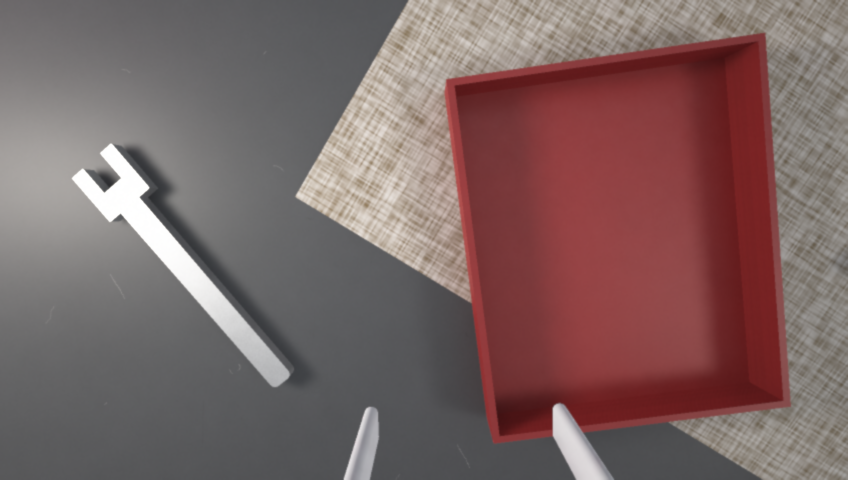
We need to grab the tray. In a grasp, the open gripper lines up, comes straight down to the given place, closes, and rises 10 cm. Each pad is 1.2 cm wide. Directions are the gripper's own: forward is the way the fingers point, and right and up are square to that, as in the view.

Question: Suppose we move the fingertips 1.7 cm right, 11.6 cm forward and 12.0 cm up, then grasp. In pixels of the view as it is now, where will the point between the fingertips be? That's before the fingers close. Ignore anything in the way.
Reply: [474, 118]

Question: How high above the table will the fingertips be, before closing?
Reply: 1.8 cm

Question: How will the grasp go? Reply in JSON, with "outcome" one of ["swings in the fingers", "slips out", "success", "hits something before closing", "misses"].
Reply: {"outcome": "success"}

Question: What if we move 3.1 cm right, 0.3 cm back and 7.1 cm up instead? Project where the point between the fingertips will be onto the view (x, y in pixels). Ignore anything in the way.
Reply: [562, 202]

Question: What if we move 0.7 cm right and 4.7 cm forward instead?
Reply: [471, 367]
